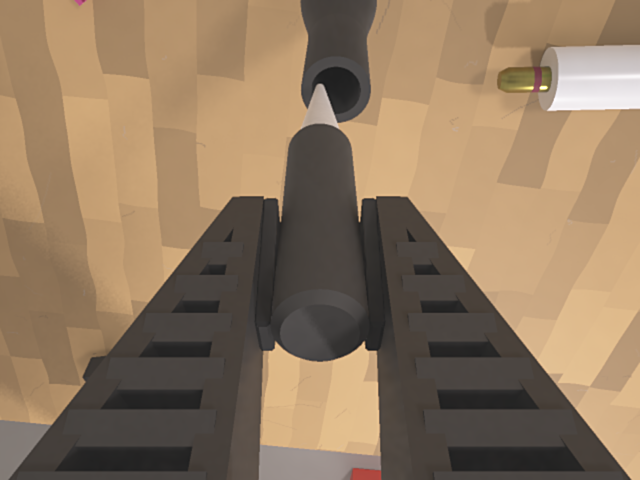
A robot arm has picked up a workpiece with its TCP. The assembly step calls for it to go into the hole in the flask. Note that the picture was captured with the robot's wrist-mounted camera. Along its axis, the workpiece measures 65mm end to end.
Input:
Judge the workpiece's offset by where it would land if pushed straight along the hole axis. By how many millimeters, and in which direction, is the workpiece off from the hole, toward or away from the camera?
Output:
1.6 mm toward the camera
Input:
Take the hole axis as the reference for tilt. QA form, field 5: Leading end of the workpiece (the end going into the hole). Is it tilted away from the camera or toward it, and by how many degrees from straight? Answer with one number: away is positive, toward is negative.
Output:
2°
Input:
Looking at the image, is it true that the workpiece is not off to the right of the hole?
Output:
Yes
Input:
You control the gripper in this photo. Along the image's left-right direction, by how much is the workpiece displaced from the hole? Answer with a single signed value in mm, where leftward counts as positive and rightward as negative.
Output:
+3.1 mm
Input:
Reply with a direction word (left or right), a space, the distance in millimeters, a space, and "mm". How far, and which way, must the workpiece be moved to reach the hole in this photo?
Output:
right 3.1 mm
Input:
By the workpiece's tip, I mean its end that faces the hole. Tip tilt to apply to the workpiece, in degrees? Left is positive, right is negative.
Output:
-2°
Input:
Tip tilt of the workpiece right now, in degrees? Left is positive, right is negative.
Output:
+2°
